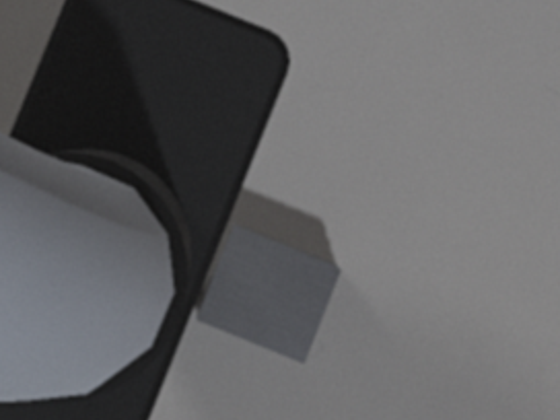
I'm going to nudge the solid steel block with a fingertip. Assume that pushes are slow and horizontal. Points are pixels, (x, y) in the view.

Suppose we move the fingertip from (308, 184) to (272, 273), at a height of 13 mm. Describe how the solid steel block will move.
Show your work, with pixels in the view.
In the view, it goes mostly down.
The center of mass is at (267, 290).
The push's line passes through the center of mass.
Pushing down, through the center of mass, slides it with almost no turn.
Answer: It slides along with almost no turn.
